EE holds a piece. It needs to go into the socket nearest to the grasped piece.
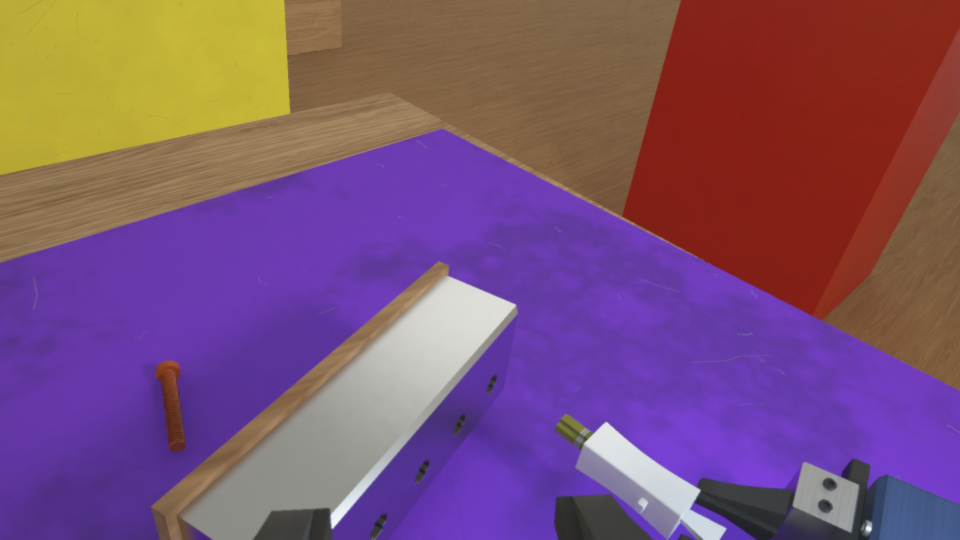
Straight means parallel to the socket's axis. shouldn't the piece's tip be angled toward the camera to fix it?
yes
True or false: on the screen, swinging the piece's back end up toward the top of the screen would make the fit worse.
False
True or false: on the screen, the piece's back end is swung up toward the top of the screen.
False
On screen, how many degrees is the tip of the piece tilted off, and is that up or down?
11°, up
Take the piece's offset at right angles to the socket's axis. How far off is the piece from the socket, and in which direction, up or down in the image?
1.6 mm down
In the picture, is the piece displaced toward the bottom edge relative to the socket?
Yes
